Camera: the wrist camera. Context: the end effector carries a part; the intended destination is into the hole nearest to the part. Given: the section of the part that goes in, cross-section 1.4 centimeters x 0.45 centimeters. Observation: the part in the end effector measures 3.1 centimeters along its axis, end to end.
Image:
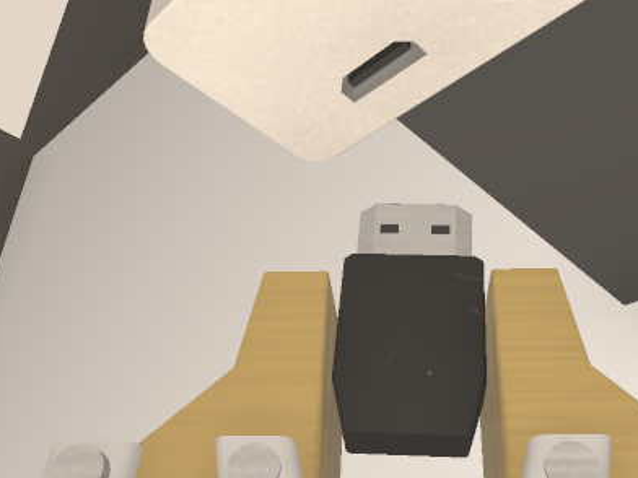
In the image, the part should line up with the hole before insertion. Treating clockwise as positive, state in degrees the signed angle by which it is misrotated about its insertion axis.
+40°
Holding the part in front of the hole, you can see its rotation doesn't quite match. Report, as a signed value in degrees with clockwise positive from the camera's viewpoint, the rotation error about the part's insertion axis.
+40 degrees
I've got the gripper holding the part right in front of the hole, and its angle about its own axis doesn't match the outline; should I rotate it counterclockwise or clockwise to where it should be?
Rotate it 40° counterclockwise.
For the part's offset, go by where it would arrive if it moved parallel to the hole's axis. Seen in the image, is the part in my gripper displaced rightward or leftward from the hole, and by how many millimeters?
Rightward, 5.1 mm
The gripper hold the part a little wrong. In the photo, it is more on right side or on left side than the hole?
Right side
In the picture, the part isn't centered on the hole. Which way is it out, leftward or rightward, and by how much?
Rightward, 5.1 mm
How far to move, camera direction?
0.6 mm away from the camera.
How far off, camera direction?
0.6 mm too close to the camera.
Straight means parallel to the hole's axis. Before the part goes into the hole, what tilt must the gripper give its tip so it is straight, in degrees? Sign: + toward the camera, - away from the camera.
+4°
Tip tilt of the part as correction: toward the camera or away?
As correction, the tip should be tilted 4° toward the camera.
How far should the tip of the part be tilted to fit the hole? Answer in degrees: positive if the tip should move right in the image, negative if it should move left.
-3°
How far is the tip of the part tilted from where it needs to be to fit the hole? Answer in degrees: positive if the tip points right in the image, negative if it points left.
+3°
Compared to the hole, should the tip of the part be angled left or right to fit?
Left.
